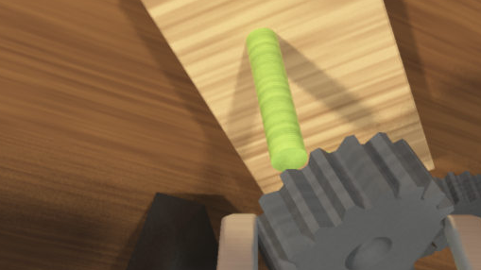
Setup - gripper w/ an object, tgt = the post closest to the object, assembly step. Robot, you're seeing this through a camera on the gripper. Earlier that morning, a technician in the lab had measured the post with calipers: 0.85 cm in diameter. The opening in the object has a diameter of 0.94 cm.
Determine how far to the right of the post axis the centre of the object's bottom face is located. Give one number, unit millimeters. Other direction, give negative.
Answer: 7.2

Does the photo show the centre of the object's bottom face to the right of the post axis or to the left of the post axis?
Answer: right

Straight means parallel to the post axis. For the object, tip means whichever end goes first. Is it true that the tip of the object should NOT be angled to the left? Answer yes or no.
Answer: yes

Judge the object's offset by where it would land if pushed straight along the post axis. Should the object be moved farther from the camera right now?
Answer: Yes
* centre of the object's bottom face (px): [334, 199]
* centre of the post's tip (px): [289, 159]
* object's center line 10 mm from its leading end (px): [359, 239]
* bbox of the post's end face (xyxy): [271, 147, 307, 171]
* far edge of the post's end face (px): [292, 170]
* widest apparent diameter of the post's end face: 37 px
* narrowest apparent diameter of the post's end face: 23 px
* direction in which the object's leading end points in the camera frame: [-0.37, -0.69, 0.62]
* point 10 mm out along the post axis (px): [297, 193]
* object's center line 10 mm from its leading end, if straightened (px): [346, 242]
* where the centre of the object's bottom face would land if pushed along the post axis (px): [308, 101]
